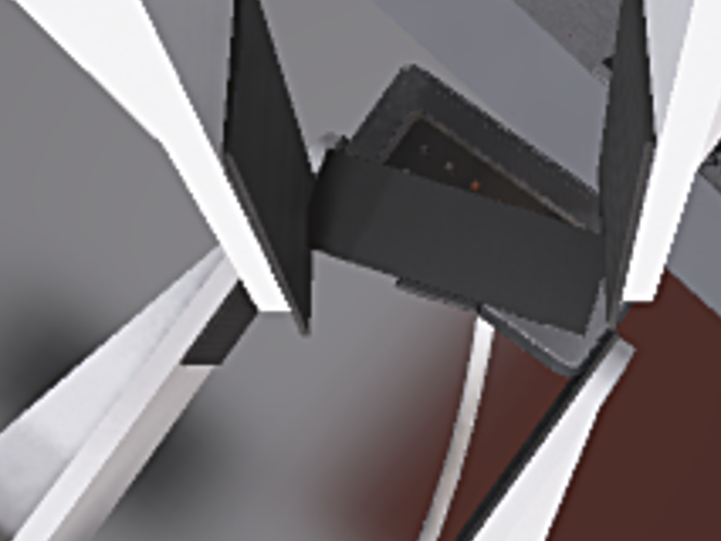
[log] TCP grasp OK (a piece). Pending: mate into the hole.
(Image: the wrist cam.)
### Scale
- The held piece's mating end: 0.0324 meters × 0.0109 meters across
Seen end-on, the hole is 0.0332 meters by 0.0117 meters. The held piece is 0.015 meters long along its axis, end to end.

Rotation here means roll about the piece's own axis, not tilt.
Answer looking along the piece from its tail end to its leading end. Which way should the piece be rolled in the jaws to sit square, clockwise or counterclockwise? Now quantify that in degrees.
19 degrees counterclockwise
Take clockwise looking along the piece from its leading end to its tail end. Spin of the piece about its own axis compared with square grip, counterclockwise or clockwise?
counterclockwise
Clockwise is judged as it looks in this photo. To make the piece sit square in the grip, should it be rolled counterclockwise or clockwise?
counterclockwise
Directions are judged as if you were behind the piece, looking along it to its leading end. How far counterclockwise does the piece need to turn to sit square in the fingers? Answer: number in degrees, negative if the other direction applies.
19
